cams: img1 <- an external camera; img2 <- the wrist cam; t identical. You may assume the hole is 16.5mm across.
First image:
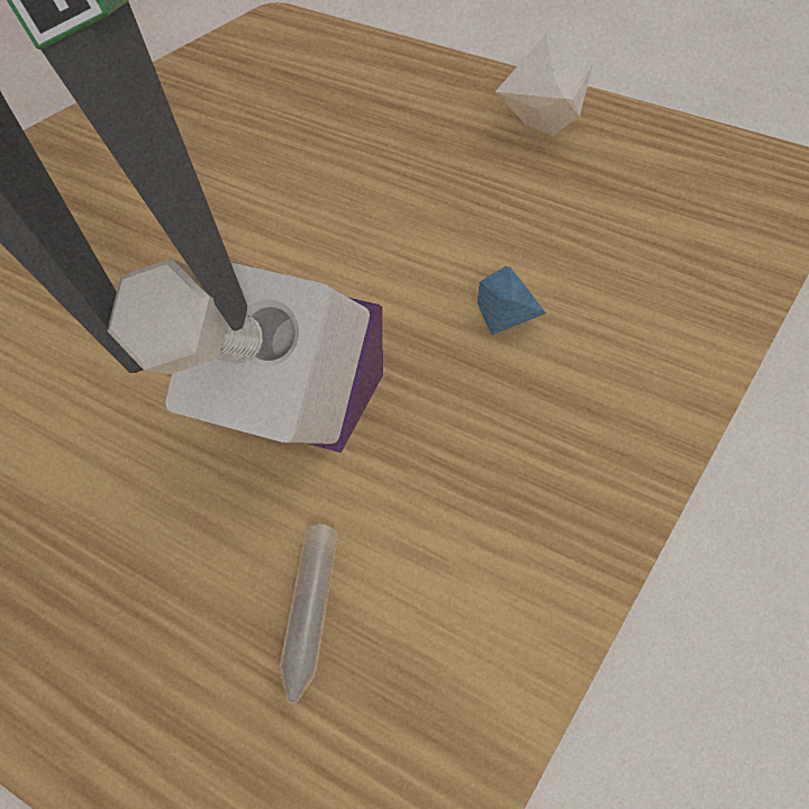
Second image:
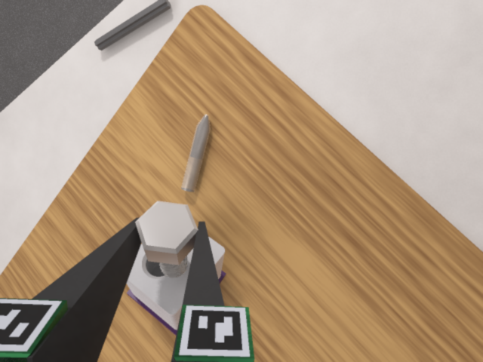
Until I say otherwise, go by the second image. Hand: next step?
Shift the held workpiece 7.7 mm to the left and 4.7 mm further from the camera. Then guide it straight in.
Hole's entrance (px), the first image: (266, 333)
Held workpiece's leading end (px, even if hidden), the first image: (239, 338)
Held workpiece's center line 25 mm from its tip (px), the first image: (203, 328)
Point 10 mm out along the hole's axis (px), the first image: (254, 328)
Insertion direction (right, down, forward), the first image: [0.22, 0.05, 0.97]
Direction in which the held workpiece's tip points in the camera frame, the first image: [0.22, 0.05, 0.97]
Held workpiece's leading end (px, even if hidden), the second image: (174, 265)
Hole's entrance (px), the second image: (159, 261)
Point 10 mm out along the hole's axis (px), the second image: (157, 255)
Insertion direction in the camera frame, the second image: [-0.11, 0.55, 0.83]
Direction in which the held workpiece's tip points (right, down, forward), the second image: [-0.11, 0.55, 0.83]
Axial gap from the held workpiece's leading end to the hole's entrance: 0.1 mm
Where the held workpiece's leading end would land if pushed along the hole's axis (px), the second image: (174, 265)
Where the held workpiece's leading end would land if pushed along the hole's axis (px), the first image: (239, 338)

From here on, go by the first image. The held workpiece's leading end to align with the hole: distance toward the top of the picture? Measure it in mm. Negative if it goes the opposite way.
4.1

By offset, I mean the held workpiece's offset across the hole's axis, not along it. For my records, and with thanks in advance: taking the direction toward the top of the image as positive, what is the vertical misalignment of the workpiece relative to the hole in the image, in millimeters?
-4.1 mm
